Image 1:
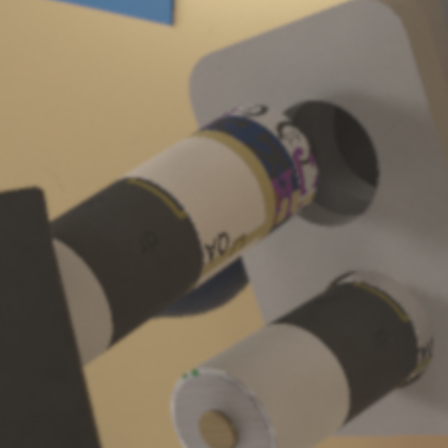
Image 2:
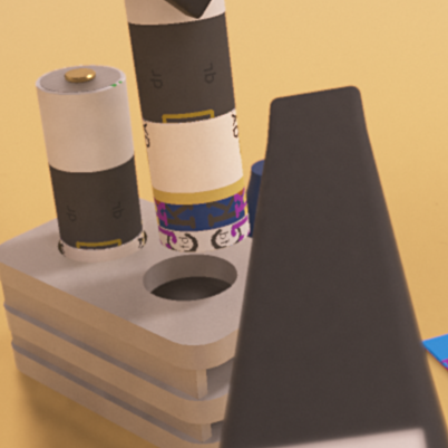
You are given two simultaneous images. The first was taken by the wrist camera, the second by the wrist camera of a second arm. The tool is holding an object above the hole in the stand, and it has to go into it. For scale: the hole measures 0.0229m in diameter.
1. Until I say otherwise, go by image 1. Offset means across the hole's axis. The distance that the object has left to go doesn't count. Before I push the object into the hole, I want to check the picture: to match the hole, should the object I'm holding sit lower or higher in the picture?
lower

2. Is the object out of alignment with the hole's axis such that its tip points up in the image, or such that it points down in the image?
up

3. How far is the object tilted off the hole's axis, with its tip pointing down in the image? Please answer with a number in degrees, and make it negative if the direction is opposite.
-6

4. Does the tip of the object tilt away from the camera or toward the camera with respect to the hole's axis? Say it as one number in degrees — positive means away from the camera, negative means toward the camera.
-4

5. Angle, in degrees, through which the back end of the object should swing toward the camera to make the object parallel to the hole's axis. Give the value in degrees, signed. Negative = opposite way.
4
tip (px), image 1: [264, 161]
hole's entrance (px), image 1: [320, 164]
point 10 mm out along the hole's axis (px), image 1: [285, 181]
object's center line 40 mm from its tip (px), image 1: [106, 266]
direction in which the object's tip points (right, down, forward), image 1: [0.73, -0.48, 0.49]
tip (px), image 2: [205, 236]
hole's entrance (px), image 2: [190, 276]
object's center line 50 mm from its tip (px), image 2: [176, 17]
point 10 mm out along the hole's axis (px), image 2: [186, 239]
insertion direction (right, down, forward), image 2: [0.03, 0.86, 0.51]
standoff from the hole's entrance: 11.4 mm
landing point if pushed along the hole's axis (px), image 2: [208, 279]
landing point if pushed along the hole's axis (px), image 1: [304, 142]

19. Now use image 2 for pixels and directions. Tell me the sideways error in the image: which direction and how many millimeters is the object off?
Right, 4.3 mm

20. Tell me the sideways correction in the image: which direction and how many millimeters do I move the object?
Left, 4.3 mm

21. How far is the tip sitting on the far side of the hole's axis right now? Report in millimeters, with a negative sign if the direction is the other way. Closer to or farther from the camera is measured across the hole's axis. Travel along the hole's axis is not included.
-1.9

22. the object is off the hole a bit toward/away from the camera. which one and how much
toward, 1.9 mm
